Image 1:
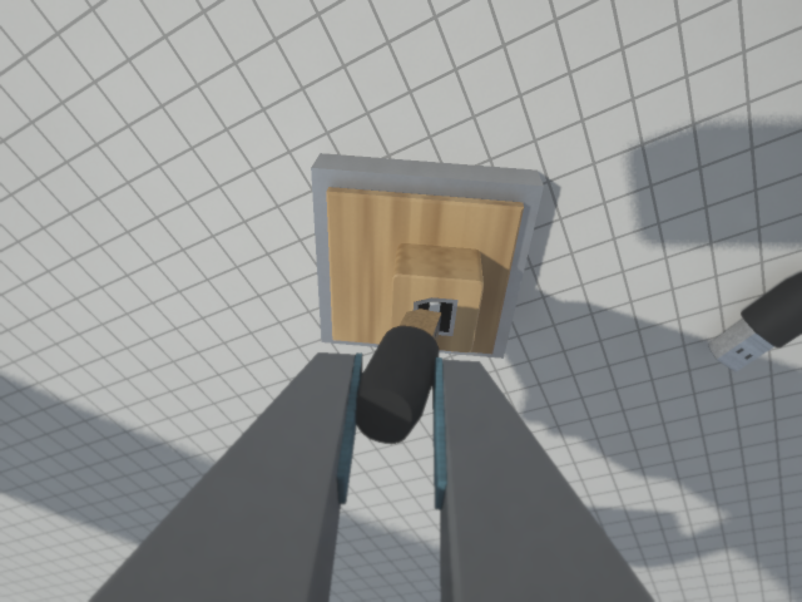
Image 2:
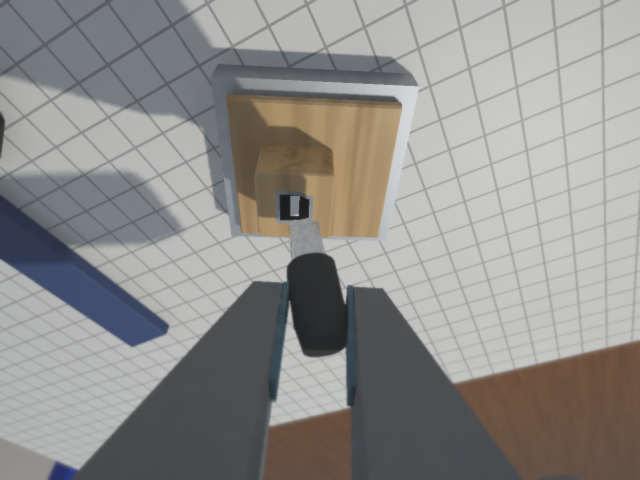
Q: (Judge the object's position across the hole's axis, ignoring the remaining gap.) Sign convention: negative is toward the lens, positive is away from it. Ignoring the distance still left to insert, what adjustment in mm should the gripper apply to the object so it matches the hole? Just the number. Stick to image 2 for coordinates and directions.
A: -2
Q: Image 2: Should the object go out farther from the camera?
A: No
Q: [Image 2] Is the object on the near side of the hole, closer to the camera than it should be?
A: No
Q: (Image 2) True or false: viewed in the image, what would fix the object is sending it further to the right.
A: False
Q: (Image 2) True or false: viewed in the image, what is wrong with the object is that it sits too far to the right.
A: True
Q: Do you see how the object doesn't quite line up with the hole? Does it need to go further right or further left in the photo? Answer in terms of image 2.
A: It needs to go further left.
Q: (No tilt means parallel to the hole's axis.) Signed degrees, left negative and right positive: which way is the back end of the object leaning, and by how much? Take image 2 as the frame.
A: +10°
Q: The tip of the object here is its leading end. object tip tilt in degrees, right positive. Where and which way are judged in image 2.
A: -10
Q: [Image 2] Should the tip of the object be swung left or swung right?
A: It should be swung right.
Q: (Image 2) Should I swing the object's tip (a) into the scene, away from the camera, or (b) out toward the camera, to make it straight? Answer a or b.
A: a
